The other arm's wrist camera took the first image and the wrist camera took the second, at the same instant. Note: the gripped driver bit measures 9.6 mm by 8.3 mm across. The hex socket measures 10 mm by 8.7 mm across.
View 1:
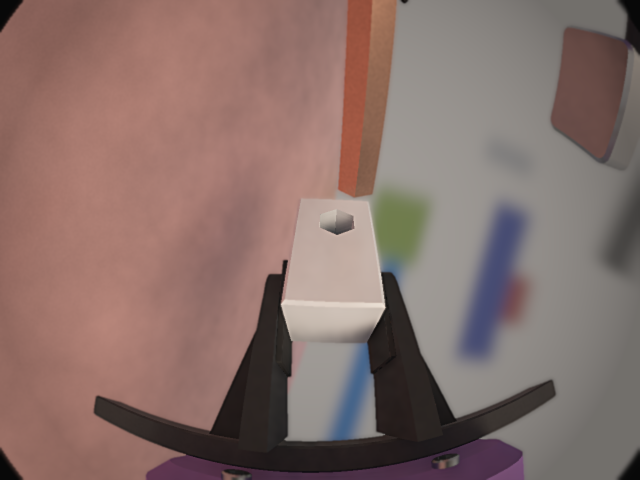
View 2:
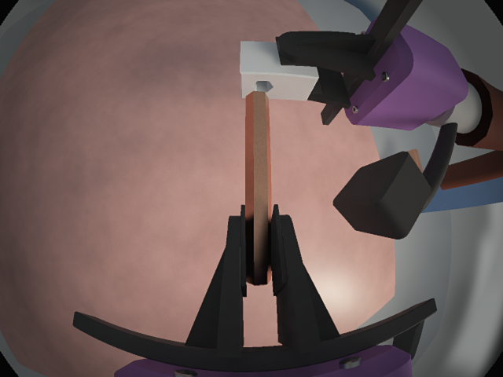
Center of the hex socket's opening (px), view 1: [336, 221]
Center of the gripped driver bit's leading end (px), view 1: [355, 188]
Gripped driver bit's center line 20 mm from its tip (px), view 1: [364, 107]
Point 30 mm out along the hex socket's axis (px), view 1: [345, 100]
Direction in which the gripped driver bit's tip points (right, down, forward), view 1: [-0.01, 0.70, 0.71]
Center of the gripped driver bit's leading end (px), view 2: [257, 96]
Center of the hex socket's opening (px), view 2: [262, 86]
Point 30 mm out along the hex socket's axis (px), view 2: [265, 147]
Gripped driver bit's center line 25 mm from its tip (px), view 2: [258, 152]
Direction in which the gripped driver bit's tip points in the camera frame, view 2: [0.00, -0.99, 0.11]
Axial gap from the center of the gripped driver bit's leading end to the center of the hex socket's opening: 8 mm
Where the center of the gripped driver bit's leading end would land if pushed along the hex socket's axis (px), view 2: [256, 81]
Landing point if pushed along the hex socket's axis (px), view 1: [352, 214]
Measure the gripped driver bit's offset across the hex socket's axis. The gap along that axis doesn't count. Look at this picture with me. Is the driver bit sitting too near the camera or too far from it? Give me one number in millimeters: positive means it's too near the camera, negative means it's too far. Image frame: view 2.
+4 mm
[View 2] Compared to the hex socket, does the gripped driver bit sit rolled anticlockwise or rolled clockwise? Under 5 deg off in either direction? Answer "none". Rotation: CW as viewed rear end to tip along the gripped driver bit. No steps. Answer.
Clockwise
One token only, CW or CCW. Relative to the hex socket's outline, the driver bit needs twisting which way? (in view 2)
CCW
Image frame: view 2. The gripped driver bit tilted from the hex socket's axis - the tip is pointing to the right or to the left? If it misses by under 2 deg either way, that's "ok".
ok
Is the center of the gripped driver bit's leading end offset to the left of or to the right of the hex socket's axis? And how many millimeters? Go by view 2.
Left, 3 mm
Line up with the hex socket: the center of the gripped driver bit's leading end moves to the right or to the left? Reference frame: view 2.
Right
